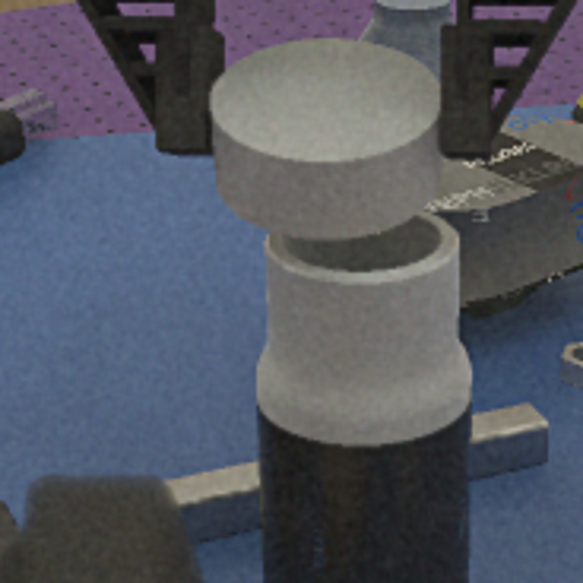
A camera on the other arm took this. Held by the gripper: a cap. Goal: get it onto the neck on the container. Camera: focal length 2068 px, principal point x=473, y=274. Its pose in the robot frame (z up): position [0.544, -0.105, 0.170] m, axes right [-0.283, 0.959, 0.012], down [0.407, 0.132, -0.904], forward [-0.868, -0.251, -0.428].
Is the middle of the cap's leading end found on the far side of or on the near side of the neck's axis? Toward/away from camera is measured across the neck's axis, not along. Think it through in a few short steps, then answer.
Leading end at x=328, y=175, neck at x=362, y=238
Gap along the axis ≈ 7.3 mm
Pushed straight on, it lands at x=329, y=222
Its miss has a component of 16.5 px to the far side
Scale that way ≈ 2.87 px/mm
Offset = 16.5 / 2.87 = 5.7 mm
Answer: Far side
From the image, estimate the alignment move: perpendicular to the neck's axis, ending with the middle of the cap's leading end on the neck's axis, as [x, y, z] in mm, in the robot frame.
[3.8, 6.3, 0.0]
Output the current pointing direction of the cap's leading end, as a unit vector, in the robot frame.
[-0.19, -0.06, -0.98]
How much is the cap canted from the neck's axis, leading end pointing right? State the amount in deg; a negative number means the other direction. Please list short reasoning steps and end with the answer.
Leading end at x=328, y=175
10 mm back along its center line: x=327, y=115
If it were straight, that would be at x=327, y=109
The difference has a component of 0.3 px left
At about 7.18 px/mm, that's 0.3 / 7.18 = 0.0 mm
Its tail end leans asin(0.0 / 10) = 0° that way
Answer: 0
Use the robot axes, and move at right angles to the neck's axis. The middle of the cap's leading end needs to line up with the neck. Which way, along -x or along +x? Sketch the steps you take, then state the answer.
Move right ≈ 4.6 mm, along [-0.34, 0.94, 0.00]
Move to the far side ≈ -5.8 mm, along [-0.94, -0.34, 0.00]
x: 4.6 × -0.34 + -5.8 × -0.94 = 3.9 mm
Answer: +x
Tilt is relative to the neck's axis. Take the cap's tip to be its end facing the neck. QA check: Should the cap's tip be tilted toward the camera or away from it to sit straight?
The tip should be tilted 11° toward the camera.
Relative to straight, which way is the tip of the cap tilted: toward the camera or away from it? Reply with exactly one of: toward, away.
away
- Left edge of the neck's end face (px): x=268, y=239
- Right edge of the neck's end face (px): x=455, y=236
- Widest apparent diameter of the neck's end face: 186 px
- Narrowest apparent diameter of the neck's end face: 76 px
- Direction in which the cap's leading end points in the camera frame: [-0.02, 0.80, 0.60]
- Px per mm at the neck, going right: 7.1
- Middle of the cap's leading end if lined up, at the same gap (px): x=361, y=190
